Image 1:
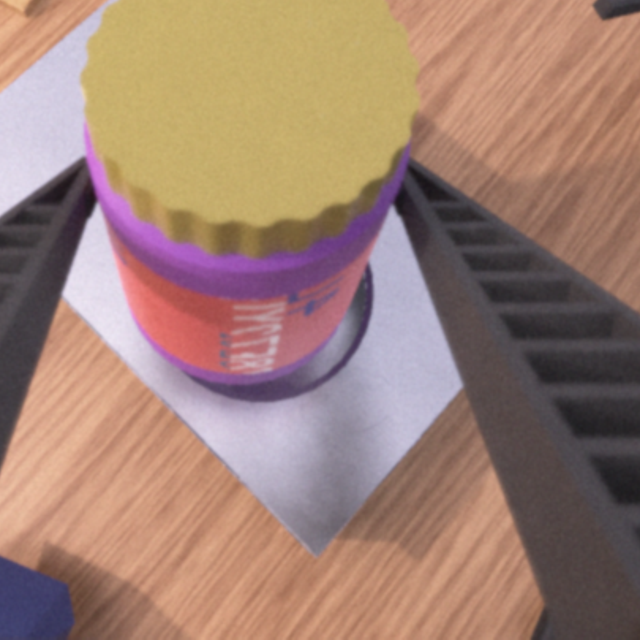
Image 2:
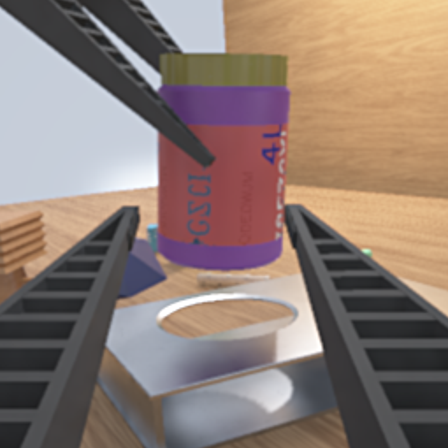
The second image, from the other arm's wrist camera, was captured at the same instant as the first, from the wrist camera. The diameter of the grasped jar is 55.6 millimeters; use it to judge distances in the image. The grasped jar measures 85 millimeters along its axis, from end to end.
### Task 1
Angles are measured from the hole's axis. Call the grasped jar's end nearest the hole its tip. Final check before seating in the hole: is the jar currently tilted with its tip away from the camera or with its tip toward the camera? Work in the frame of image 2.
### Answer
It is tilted with its tip 4° away from the camera.
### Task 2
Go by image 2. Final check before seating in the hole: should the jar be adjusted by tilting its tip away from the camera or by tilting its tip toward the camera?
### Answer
It should be adjusted by tilting its tip 4° toward the camera.
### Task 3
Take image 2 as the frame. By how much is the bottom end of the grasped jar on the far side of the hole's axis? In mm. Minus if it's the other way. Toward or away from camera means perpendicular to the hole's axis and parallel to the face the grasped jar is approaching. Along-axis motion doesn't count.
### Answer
6.8
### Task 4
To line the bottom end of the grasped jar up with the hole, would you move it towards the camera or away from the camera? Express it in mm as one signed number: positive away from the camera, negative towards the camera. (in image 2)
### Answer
-6.8
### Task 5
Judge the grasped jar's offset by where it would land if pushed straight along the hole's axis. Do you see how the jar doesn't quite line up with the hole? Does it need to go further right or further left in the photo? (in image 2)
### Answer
It needs to go further right.
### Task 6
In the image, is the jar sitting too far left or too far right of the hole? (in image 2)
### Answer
Left
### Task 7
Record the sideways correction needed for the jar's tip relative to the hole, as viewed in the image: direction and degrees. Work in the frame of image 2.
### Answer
Right, 5°
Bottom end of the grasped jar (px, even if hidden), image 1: (237, 273)
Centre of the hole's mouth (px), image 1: (259, 285)
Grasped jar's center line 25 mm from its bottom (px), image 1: (239, 231)
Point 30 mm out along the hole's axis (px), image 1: (261, 254)
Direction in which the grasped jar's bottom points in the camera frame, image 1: [0.00, 0.47, 0.89]
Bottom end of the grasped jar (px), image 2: (219, 253)
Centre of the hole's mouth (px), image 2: (226, 314)
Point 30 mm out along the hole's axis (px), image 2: (222, 248)
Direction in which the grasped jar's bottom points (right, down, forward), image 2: [-0.01, 0.97, 0.23]
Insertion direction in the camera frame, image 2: [0.08, 0.98, 0.16]
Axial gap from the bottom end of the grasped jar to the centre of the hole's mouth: 26.6 mm
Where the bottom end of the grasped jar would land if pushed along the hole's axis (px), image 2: (223, 310)
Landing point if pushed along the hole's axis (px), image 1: (238, 298)
